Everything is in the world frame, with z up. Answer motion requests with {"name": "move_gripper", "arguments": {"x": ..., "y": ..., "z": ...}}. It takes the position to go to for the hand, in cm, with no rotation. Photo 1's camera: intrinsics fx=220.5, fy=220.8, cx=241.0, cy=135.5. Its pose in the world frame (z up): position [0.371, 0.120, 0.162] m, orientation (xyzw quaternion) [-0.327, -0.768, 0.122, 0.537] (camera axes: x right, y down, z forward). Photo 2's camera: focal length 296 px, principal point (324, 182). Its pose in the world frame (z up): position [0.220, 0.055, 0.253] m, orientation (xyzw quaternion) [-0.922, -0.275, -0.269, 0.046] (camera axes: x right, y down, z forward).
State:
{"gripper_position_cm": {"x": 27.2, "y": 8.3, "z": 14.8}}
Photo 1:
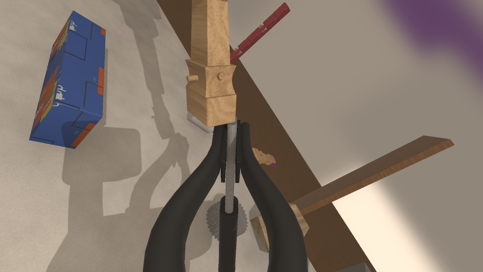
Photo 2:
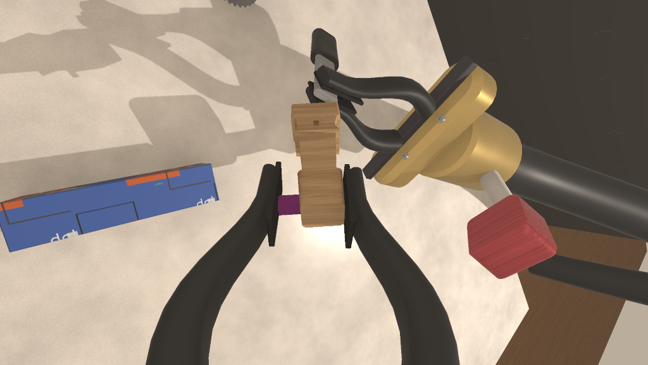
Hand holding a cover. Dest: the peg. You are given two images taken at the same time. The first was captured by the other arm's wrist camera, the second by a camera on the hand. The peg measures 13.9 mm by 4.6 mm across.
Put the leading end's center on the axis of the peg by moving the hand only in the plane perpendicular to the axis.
{"name": "move_gripper", "arguments": {"x": 26.9, "y": 9.0, "z": 15.6}}
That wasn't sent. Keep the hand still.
{"name": "move_gripper", "arguments": {"x": 27.2, "y": 8.3, "z": 14.8}}
